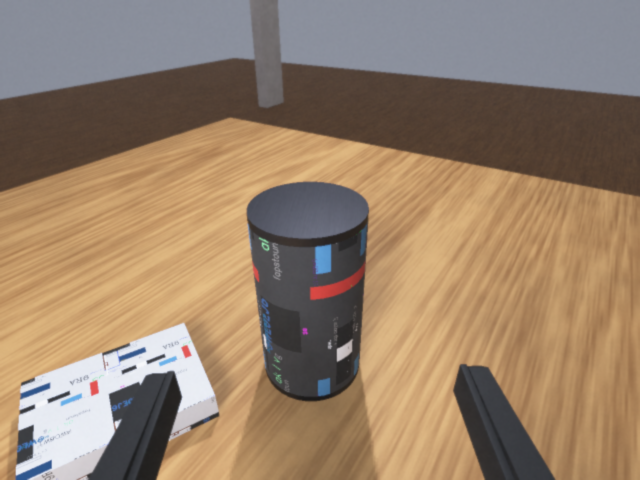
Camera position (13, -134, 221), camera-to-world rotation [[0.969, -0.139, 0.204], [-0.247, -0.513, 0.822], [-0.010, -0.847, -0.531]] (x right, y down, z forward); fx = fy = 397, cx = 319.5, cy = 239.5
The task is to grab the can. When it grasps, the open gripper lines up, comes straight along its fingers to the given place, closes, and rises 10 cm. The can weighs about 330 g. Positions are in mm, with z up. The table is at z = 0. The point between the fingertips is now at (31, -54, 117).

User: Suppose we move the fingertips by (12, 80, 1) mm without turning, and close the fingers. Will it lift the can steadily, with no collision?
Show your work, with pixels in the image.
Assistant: Open fingertips: (213, 243) and (392, 240)
Their height above the table: 118 mm
Way in: clear.
The fingers overlap it by 4 mm from their tips.
They meet a corner or a slope.
That's too steep for friction to hold.
Answer: No.

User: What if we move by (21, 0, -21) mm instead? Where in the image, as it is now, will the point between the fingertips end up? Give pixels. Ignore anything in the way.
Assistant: (375, 406)

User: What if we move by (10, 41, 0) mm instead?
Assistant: (316, 293)

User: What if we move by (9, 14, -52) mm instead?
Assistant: (333, 430)

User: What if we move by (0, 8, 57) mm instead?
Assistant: (307, 206)
